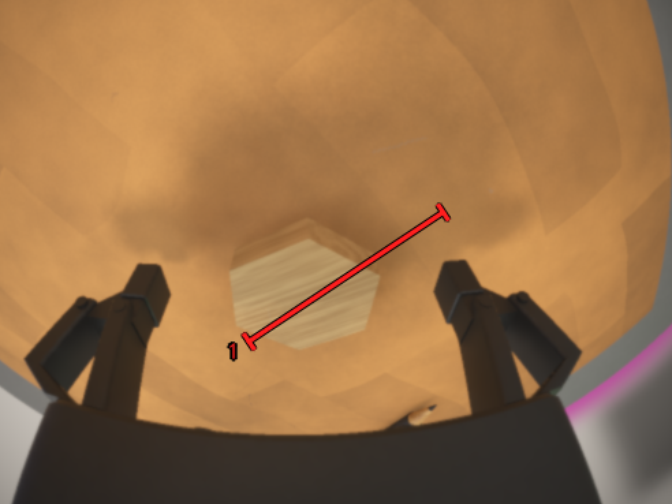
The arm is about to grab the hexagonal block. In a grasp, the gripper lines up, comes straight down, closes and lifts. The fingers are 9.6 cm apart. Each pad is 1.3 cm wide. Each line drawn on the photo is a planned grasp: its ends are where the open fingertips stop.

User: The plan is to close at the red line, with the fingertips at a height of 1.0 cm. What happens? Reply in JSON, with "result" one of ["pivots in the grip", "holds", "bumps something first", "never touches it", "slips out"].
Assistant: {"result": "holds"}
